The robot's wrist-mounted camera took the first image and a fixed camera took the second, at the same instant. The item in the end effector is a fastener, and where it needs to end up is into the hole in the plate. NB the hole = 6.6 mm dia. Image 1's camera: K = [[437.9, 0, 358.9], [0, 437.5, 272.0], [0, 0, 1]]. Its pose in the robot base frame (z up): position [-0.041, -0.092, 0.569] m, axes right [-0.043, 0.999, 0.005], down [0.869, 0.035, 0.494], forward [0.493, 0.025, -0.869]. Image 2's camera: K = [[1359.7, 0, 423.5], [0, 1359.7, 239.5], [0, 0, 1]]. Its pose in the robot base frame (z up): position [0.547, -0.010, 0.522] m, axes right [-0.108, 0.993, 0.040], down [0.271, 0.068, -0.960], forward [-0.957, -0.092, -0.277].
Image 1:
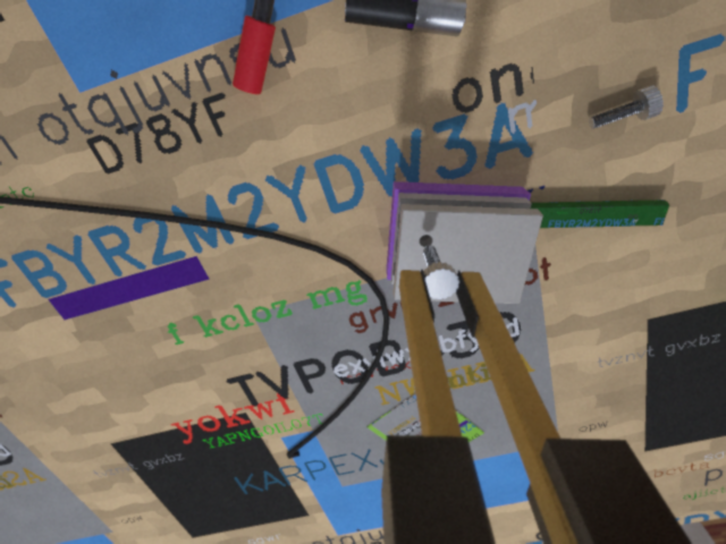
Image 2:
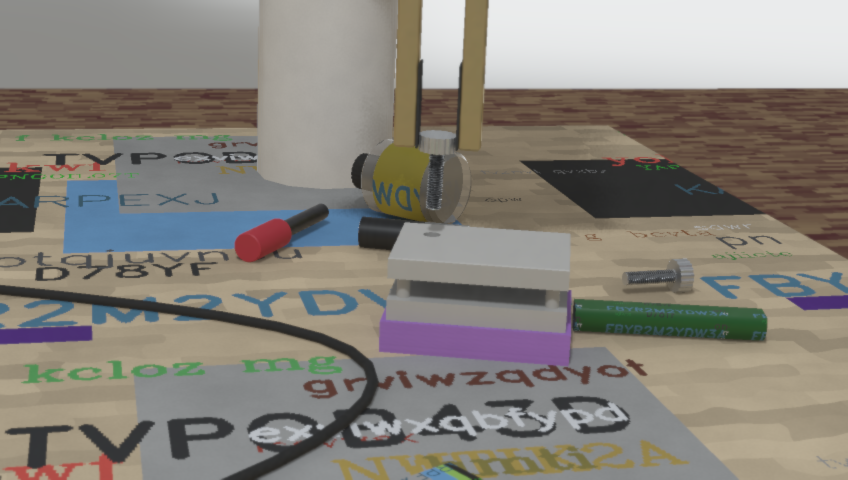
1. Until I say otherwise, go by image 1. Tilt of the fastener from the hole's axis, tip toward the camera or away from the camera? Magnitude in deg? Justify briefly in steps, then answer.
If it were straight, the fastener would be seen about 28° from end-on
It's seen about 30° from end-on
Its tail end leans 30 - 28 = 2° away from the camera, so its tip points toward the camera
Answer: Toward, 2°
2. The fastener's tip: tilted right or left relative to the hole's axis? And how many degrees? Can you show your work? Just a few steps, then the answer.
Tip at (429, 250)
20 mm back along its center line: (437, 273)
If it were straight, that would be at (436, 272)
The difference has a component of 0.6 px right
At about 2.43 px/mm, that's 0.6 / 2.43 = 0.2 mm
Its tail end leans asin(0.2 / 20) = 1° that way, so its tip points left
Answer: Left, 1°
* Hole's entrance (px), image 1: (426, 241)
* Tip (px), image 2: (433, 207)
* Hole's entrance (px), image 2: (432, 234)
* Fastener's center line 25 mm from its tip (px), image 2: (437, 144)
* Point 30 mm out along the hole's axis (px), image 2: (435, 158)
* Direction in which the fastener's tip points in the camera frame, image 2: [-0.06, 0.95, 0.31]
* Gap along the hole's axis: 10.5 mm
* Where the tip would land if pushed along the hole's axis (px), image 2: (432, 234)
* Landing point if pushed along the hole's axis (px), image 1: (426, 240)
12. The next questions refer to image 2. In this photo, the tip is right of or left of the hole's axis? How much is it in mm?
Right, 0.1 mm
